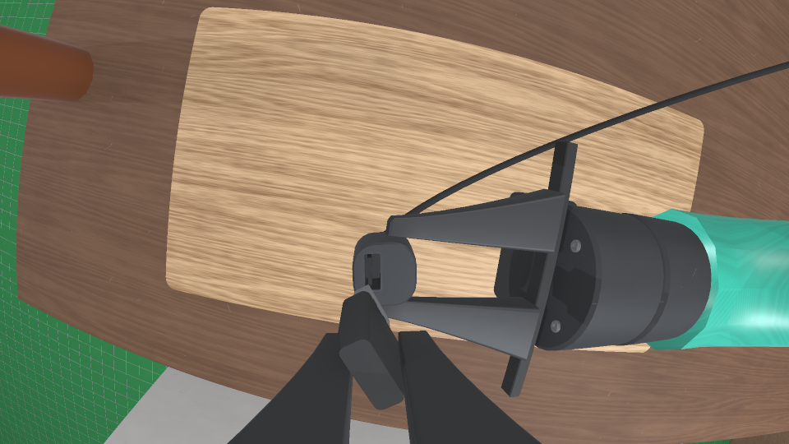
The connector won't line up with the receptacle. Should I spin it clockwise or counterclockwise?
Spin it 27° clockwise.
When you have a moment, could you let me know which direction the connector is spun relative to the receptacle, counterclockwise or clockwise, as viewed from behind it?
Counterclockwise
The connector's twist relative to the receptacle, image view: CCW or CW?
CCW
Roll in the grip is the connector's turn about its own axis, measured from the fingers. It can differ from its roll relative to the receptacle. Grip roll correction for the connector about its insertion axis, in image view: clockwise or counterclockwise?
clockwise
